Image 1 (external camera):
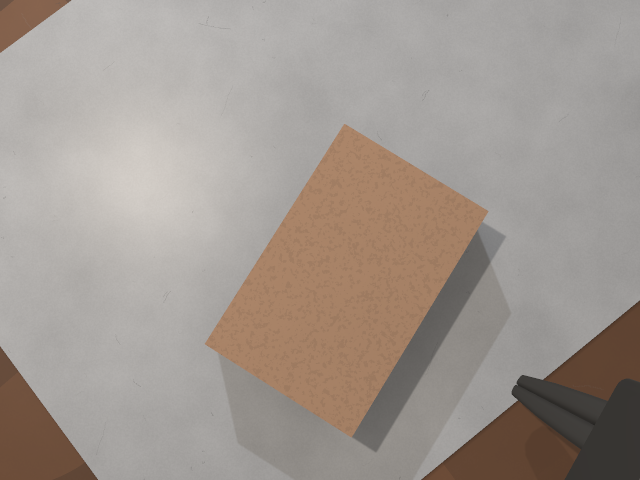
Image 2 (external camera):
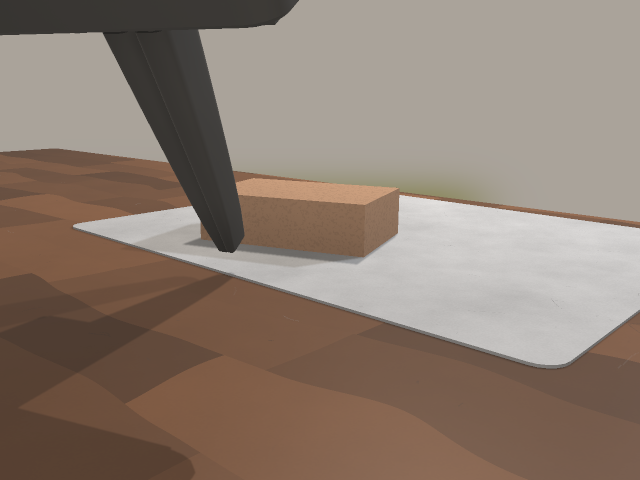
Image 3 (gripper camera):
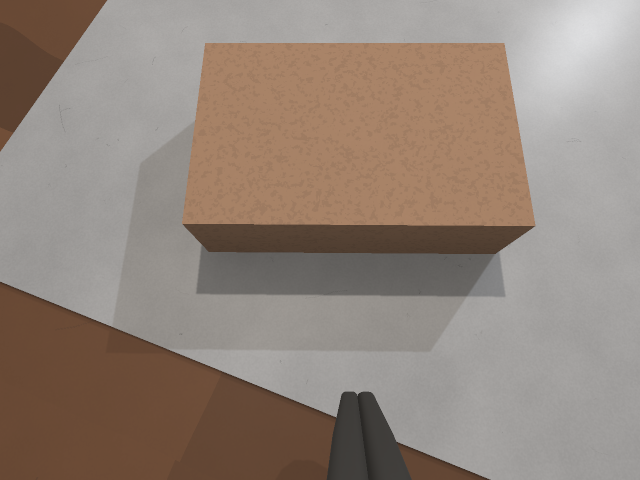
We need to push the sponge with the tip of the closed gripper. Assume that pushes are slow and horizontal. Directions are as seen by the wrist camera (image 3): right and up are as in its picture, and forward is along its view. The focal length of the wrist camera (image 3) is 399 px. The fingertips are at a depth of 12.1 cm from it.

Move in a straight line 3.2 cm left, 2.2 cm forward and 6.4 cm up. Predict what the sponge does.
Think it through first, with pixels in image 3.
The push goes from (356, 409) to (260, 204).
In image 3, it goes mostly up.
The center of mass is at (352, 150).
The push's line passes left of the center of mass.
Pushing up, left of the center of mass, turns it clockwise.
Answer: It slides, and turns clockwise by about 15° (seen from above).
